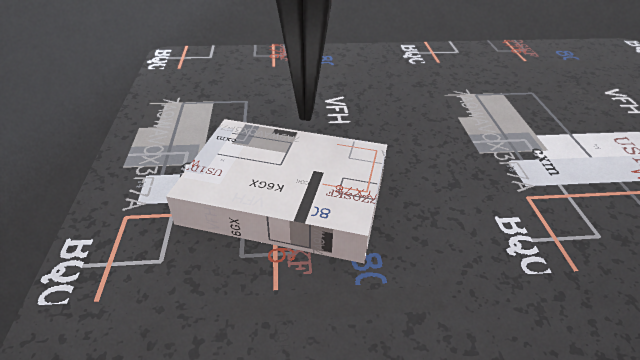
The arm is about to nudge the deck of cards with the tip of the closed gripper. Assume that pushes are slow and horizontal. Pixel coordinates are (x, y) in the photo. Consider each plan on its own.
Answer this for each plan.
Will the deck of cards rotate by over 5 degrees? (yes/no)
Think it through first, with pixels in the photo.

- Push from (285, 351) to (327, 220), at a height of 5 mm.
Center of mass: (285, 182)
Looking along the push, its line passes 23 mm right of the center of mass.
Pushing on the right turns it counterclockwise.
Answer: yes

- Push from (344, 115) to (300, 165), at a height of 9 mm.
Center of mass: (285, 182)
The line of the push goes through the center of mass.
That leaves almost no lever to turn it.
Answer: no
